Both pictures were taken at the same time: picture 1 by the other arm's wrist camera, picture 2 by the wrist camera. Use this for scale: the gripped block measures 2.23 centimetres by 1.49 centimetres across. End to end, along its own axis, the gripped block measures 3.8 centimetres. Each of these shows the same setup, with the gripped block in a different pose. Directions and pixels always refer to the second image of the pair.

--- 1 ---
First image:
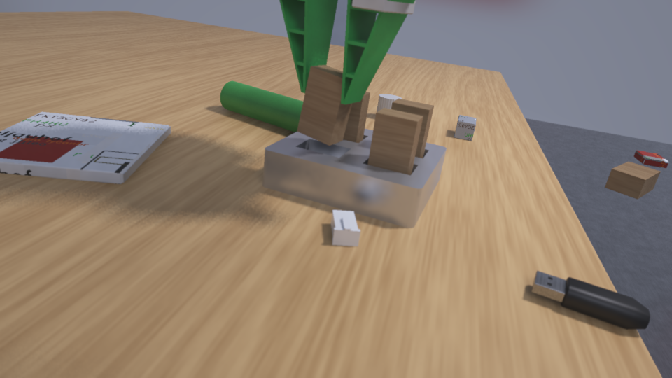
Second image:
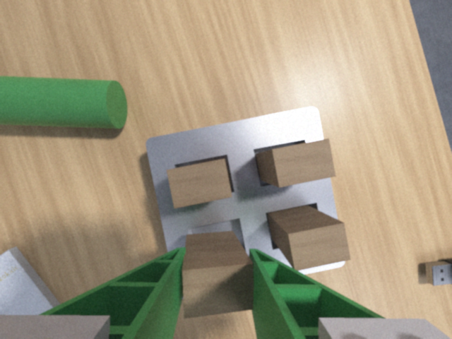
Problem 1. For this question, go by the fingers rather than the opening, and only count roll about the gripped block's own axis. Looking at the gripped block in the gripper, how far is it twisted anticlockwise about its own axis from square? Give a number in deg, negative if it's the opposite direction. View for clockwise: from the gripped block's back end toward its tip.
4
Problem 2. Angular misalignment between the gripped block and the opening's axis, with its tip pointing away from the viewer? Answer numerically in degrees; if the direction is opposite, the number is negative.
2
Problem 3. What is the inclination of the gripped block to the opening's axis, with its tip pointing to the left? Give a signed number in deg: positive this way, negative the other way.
7
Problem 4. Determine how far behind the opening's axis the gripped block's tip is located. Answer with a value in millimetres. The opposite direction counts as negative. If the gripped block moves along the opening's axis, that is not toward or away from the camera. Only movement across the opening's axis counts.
0.8
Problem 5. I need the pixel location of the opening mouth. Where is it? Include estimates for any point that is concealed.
[217, 241]
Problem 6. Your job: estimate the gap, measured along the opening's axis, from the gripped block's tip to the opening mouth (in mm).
6.2

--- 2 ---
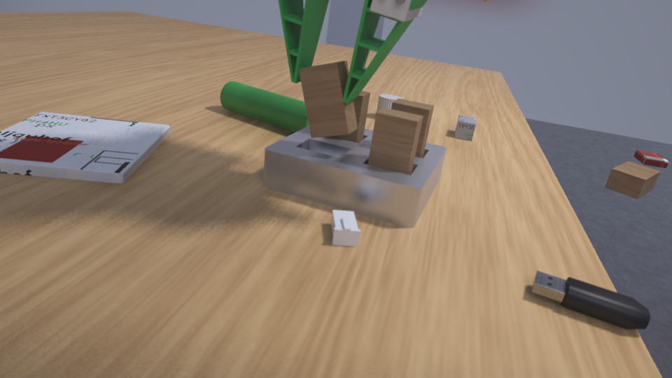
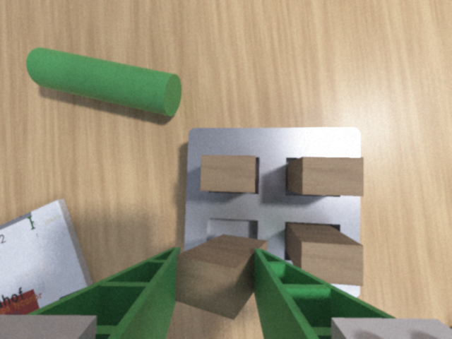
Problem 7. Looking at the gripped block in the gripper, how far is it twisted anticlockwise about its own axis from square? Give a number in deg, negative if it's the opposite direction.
-1
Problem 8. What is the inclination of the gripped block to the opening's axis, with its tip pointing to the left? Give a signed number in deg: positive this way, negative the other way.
-18
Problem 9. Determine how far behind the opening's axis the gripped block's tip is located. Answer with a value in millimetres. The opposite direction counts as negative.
2.5
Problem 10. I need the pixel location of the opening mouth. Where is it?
[231, 237]
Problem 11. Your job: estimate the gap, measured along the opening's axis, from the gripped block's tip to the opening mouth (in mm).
11.1

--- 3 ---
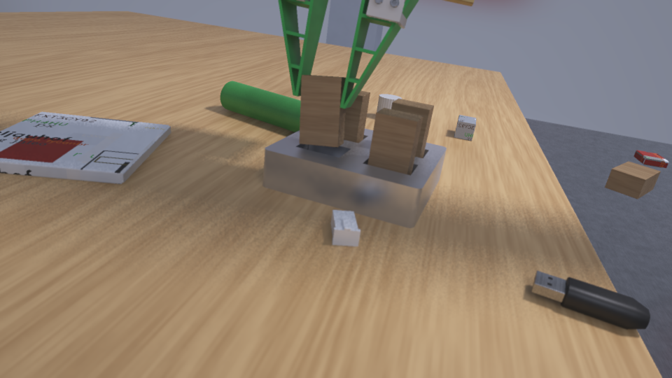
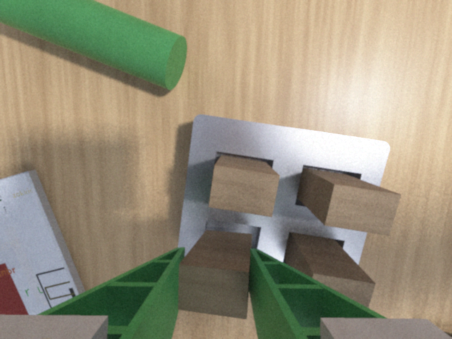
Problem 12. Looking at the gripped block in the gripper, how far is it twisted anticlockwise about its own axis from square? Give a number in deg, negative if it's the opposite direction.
-1
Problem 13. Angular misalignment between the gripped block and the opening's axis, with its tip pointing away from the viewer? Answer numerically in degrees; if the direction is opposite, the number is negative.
7
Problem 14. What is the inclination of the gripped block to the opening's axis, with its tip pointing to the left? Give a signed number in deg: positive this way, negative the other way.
-6
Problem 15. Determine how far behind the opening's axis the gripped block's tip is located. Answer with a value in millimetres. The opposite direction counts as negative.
1.6
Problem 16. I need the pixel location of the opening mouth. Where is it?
[230, 241]
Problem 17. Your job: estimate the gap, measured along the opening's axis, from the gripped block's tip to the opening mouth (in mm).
2.7

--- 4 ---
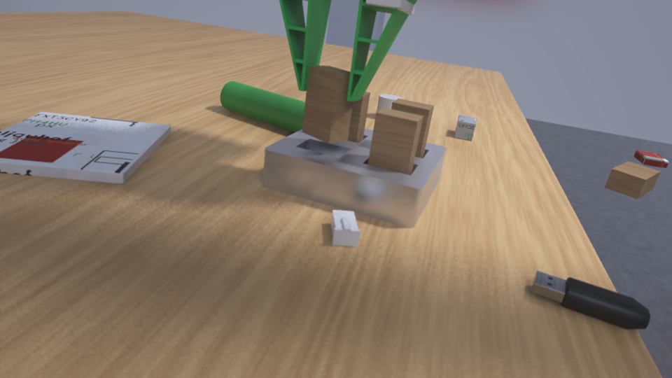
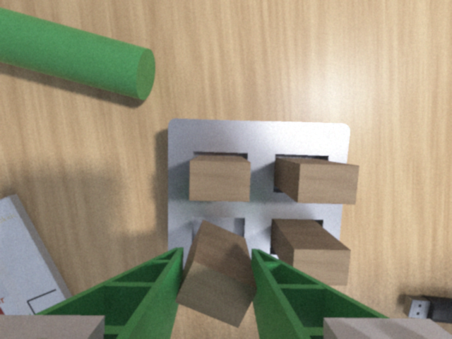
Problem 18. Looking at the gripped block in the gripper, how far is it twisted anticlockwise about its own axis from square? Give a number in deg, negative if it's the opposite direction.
-23
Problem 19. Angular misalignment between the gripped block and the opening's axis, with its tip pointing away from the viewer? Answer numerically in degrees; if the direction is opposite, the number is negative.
0
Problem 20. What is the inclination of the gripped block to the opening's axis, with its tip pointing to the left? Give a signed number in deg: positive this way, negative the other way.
0
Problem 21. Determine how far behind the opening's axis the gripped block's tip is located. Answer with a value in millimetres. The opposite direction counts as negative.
0.3
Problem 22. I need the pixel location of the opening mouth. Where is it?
[218, 235]
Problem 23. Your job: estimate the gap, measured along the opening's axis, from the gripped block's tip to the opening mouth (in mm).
6.9

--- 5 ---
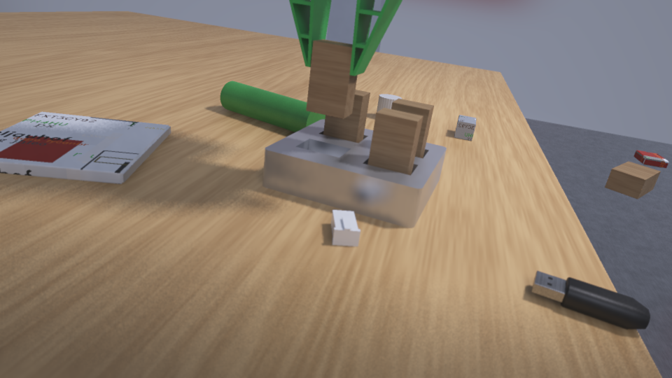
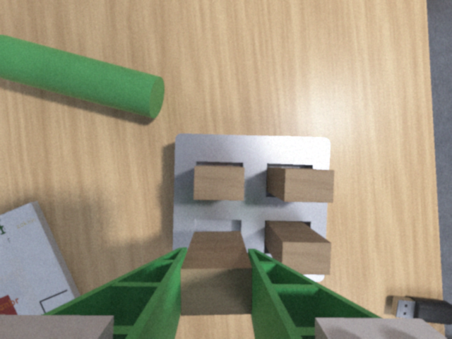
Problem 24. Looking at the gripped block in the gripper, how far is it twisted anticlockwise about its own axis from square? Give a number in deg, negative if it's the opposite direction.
2
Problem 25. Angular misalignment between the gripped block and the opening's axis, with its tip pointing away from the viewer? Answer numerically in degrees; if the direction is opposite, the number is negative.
0
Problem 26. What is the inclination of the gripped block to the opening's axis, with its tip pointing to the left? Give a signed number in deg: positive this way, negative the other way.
0
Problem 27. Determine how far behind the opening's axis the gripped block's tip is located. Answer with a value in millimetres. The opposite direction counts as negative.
-1.9
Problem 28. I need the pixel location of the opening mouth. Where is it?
[217, 236]
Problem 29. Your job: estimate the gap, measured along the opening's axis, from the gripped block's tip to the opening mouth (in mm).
20.7
